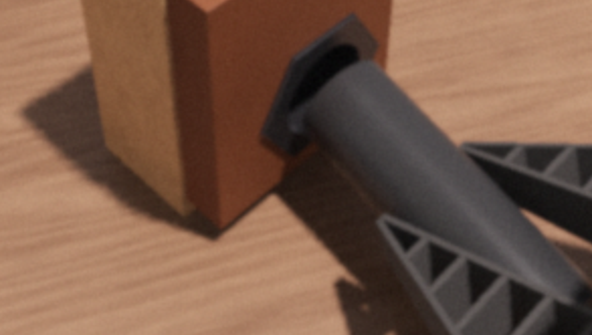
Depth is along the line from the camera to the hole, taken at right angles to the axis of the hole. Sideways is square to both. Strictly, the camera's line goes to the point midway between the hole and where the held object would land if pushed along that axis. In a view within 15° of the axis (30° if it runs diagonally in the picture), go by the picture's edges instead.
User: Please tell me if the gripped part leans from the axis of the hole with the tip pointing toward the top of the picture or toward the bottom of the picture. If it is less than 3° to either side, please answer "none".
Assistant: up

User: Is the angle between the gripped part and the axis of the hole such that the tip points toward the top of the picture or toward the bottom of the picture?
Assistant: up

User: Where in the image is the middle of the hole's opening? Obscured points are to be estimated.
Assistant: (324, 88)

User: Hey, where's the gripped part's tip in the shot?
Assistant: (341, 98)

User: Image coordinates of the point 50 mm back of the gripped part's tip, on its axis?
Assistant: (454, 219)

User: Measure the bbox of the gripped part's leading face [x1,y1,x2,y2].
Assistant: [302, 60, 379, 134]

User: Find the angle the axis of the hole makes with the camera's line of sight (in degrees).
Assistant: 64°

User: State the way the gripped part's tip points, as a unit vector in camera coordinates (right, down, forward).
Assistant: [-0.62, -0.61, 0.49]

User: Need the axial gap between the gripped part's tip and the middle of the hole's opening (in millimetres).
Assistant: 5.6 mm

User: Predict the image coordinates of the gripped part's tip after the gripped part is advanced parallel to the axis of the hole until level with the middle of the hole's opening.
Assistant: (328, 88)
